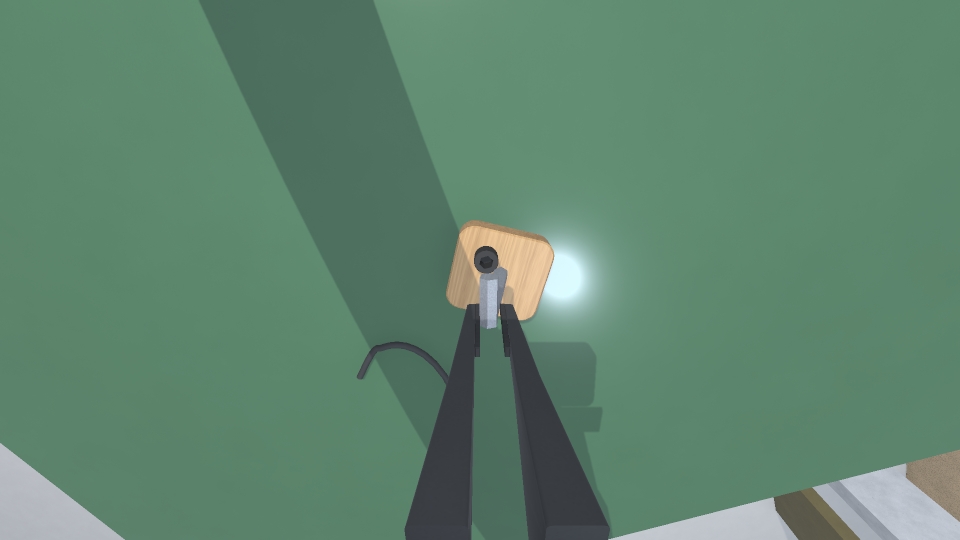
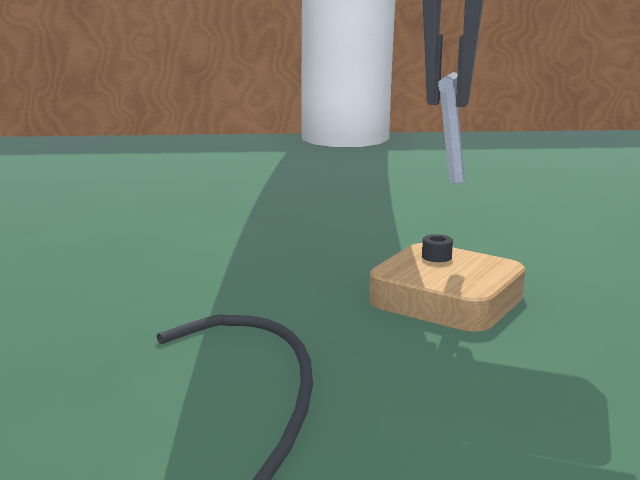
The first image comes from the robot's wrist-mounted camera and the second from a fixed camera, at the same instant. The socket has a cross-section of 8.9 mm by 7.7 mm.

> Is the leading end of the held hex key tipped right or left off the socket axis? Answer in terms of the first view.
right
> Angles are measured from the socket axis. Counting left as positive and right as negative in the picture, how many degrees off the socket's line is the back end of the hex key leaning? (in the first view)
8.9°
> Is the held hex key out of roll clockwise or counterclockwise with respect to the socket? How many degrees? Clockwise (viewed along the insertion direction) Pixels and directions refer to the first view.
counterclockwise, 13.5 degrees
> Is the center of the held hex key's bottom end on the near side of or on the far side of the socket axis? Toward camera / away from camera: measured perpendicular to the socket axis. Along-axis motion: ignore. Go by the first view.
near side
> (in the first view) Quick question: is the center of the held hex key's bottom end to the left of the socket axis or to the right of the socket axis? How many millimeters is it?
right, 8 mm
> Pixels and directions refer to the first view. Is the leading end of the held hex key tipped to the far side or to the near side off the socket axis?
far side
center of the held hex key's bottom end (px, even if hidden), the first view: (500, 273)
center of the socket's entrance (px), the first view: (486, 262)
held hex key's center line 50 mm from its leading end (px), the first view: (488, 317)
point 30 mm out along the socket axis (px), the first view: (487, 282)
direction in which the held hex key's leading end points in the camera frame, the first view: [0.16, -0.35, 0.92]
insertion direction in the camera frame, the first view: [0.00, -0.38, 0.93]
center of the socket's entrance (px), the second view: (437, 238)
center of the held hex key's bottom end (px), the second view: (457, 182)
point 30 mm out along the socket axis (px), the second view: (440, 181)
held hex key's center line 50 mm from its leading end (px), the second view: (447, 80)
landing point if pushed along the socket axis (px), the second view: (454, 237)
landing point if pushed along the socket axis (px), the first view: (498, 255)
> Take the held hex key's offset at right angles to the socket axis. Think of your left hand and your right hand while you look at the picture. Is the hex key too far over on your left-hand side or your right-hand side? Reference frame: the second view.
It's too far over on the right-hand side.
